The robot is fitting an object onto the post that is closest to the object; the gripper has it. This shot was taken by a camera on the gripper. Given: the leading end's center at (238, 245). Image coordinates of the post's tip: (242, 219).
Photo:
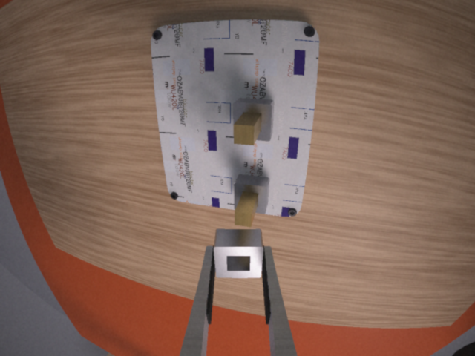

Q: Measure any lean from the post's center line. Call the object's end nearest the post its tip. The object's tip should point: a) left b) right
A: b

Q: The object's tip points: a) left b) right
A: a

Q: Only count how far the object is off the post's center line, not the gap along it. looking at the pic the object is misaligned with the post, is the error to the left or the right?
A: to the right

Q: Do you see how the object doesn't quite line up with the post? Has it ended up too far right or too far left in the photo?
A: It's ended up too far right.

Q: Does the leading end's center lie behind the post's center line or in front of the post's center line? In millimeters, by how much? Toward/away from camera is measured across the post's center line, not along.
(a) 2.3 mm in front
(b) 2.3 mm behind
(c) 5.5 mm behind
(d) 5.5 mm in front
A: d

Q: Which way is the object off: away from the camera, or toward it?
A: toward

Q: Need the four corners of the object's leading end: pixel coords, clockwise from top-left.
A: (215, 228), (261, 228), (259, 259), (217, 259)

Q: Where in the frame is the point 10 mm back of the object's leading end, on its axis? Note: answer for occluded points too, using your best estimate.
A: (238, 260)

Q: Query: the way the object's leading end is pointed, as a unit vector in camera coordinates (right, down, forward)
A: [0.00, -0.49, 0.87]

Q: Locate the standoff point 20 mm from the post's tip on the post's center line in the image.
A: (234, 244)

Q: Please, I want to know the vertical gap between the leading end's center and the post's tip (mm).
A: 24.7

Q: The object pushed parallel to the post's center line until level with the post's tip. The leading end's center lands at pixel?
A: (249, 213)

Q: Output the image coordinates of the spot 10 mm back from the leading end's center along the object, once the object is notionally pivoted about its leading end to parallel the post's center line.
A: (233, 260)
